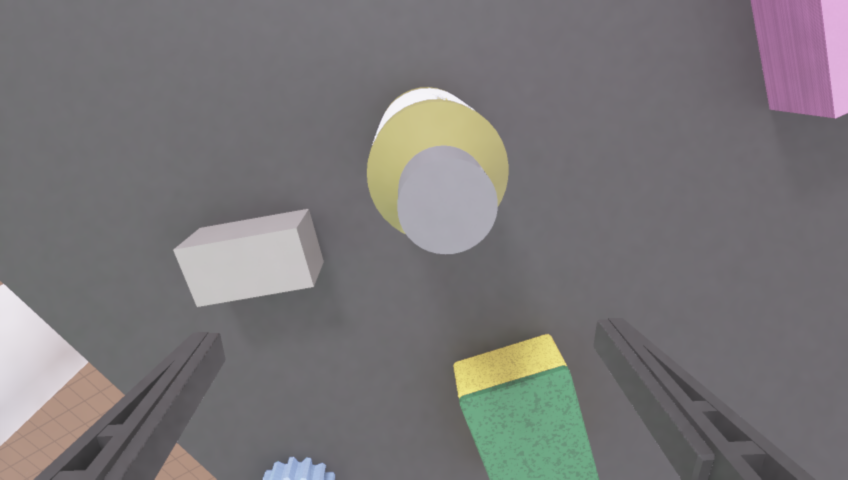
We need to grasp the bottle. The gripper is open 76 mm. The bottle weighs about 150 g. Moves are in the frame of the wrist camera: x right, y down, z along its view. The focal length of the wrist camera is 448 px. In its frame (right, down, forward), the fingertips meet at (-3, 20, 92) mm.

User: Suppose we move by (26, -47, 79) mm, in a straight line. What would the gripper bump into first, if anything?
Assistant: The bottle

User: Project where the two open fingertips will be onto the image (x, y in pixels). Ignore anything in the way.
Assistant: (386, 171) and (585, 167)

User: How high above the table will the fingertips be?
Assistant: 78 mm

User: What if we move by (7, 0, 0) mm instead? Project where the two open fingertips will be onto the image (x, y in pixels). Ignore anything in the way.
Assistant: (260, 345) and (629, 332)

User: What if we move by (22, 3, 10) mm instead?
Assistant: (340, 348) and (671, 336)
